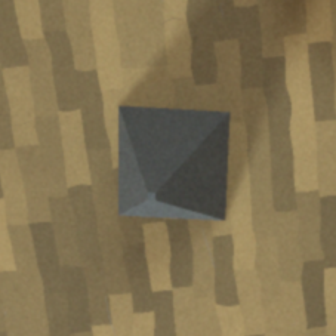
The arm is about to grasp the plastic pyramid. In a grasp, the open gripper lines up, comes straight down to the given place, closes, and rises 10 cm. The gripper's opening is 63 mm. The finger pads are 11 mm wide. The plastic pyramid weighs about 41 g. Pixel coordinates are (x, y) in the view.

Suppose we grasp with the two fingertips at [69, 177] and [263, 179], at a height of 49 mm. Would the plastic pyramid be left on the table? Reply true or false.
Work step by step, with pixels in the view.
Way in: clear.
The fingers overlap it by 24 mm from their tips.
Width at the pads: 15 mm
Once gripped, the pads press on it about 15° from head-on.
Weight: about 41 g
Center of mass: [168, 171], 2 mm horizontally from the middle of where it's gripped
The pads can hold that.
Answer: false
